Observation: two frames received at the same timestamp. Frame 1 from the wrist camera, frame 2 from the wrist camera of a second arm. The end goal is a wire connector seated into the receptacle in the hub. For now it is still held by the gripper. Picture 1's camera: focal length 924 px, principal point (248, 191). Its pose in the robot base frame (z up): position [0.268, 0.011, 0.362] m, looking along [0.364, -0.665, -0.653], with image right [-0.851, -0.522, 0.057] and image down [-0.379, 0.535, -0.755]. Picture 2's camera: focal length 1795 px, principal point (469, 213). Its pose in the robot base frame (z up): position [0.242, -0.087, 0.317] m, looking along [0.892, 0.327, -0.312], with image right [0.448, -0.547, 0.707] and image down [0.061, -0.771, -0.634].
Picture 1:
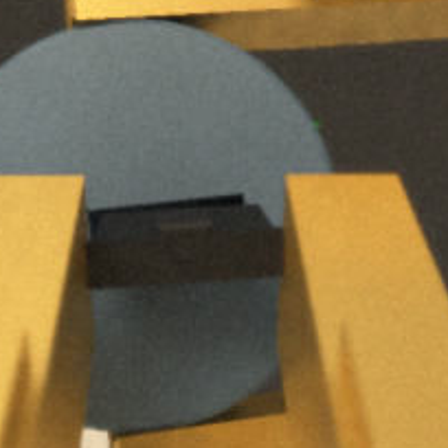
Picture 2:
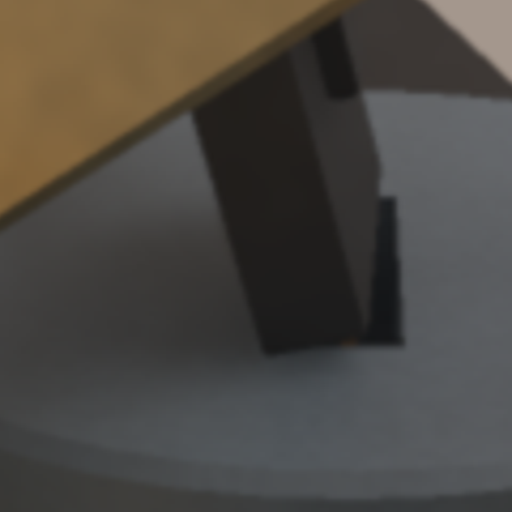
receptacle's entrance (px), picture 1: (167, 221)
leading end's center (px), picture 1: (181, 226)
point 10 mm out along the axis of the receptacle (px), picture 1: (162, 216)
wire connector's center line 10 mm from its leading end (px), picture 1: (184, 243)
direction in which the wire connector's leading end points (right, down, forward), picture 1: [-0.10, -0.15, 0.98]
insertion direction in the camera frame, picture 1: [-0.03, 0.09, 1.00]
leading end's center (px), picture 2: (330, 256)
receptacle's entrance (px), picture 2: (349, 263)
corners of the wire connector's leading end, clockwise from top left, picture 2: (299, 189), (383, 171), (368, 339), (264, 361)
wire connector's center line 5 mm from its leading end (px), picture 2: (303, 160)
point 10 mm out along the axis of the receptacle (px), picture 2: (349, 62)
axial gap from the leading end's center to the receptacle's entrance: 1.0 mm
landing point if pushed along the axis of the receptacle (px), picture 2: (330, 277)
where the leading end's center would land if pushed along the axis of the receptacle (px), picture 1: (182, 226)

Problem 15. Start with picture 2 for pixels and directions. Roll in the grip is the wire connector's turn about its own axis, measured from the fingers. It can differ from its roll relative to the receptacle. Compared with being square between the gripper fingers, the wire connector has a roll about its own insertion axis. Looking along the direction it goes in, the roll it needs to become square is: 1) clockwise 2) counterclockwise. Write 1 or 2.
1

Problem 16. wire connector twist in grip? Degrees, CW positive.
-3°

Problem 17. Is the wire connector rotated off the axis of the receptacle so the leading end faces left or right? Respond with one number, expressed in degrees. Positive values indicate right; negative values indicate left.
14

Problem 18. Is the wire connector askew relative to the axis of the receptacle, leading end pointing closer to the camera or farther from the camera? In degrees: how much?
2 degrees farther

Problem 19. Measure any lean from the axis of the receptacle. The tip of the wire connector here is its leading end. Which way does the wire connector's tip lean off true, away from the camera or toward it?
Away

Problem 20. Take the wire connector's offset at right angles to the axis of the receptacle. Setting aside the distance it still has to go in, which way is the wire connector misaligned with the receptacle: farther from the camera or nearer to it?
Nearer

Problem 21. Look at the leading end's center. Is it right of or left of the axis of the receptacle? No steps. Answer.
left

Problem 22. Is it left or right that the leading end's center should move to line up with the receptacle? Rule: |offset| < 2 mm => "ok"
ok

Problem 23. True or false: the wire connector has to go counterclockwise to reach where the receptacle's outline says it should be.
True.

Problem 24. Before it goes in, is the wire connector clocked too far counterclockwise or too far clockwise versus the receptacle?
clockwise
